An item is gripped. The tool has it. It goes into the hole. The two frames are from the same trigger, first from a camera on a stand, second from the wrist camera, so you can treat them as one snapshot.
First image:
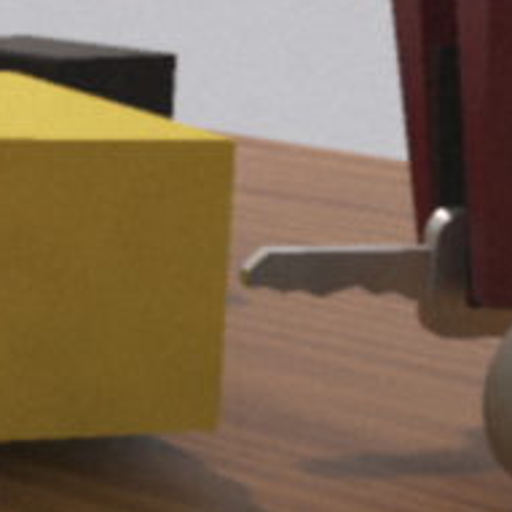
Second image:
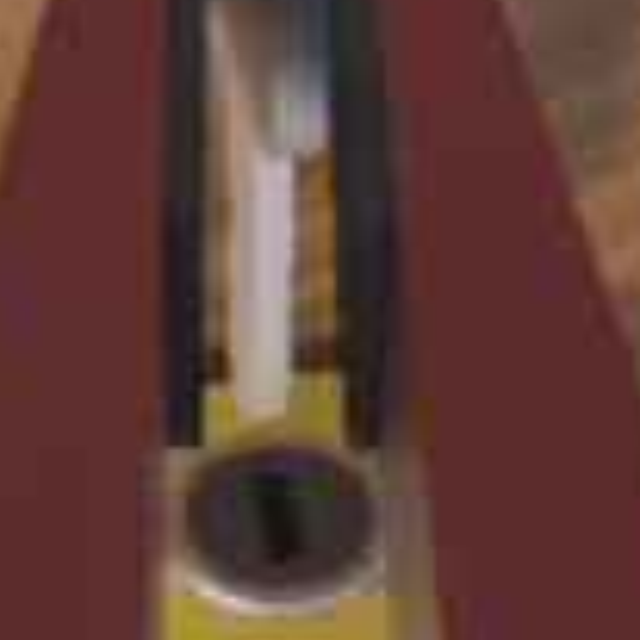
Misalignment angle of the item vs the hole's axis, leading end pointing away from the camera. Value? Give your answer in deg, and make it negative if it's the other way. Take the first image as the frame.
0
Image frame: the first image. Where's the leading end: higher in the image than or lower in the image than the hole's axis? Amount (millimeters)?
0 mm
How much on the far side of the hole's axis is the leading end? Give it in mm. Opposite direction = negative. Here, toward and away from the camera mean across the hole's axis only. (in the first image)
2
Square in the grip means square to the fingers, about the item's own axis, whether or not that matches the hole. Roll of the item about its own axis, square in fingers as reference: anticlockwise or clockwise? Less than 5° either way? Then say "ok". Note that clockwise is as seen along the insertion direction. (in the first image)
Anticlockwise
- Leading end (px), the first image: [243, 277]
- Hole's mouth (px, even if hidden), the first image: [165, 281]
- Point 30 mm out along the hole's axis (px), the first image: [350, 278]
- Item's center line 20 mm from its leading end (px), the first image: [363, 274]
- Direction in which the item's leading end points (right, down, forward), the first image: [-0.93, -0.03, -0.37]
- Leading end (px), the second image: [253, 403]
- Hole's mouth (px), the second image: [279, 515]
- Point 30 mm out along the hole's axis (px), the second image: [286, 238]
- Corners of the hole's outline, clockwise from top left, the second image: [249, 474], [290, 469], [311, 558], [269, 563]
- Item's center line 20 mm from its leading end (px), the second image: [255, 204]
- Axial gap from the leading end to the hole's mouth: 13 mm
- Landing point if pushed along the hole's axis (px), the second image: [251, 519]
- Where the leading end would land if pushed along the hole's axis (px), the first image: [159, 278]
